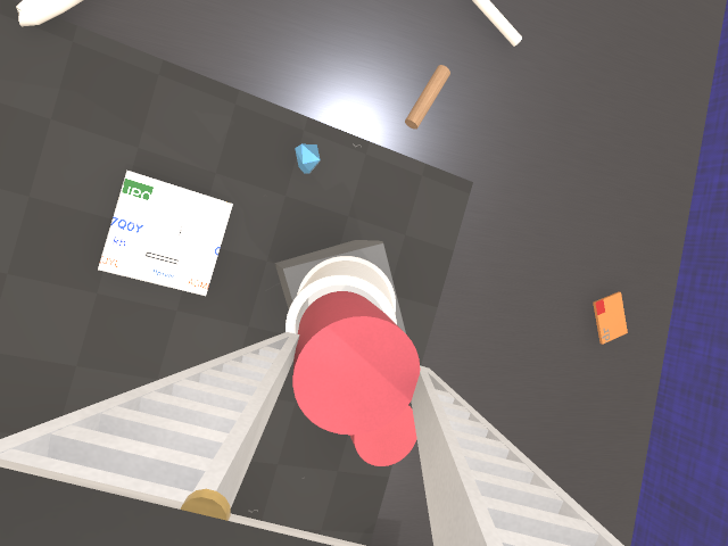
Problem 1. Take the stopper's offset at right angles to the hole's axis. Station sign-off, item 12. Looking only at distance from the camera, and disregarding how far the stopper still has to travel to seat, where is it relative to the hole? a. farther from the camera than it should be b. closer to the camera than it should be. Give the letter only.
b
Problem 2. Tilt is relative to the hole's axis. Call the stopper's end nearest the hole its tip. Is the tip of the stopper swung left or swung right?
It's swung left.
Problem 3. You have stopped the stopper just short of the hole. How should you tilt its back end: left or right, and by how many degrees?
Left, 12°
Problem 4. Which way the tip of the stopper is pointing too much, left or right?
It points too much to the left.
